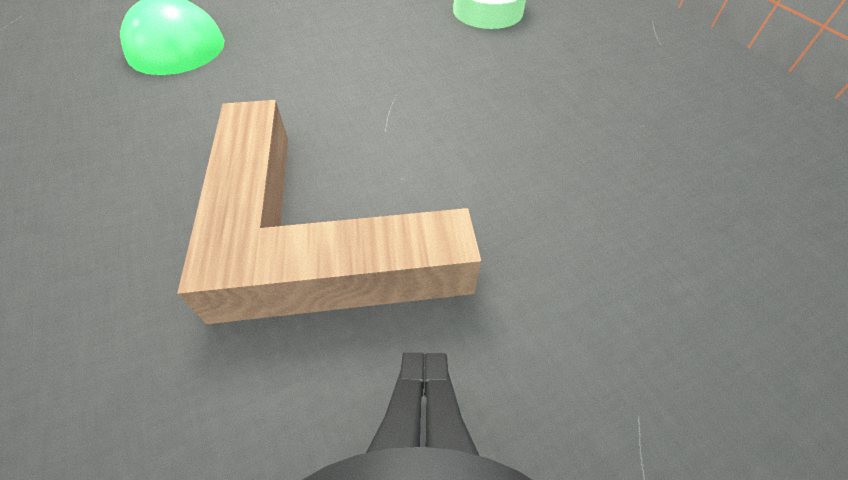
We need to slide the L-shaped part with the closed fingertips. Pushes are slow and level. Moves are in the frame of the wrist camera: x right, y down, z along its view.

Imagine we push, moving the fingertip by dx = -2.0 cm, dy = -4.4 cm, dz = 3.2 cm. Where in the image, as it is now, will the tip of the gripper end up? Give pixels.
(380, 244)

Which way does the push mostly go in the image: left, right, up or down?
up

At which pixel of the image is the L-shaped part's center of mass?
(296, 224)

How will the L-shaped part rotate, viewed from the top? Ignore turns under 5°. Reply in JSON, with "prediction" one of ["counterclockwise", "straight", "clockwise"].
{"prediction": "counterclockwise"}

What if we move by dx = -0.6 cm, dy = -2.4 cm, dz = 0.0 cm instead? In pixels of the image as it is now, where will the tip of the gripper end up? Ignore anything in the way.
(408, 298)

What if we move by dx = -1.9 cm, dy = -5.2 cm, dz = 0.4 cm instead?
(375, 223)

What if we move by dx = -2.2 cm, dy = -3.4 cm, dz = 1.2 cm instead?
(371, 270)
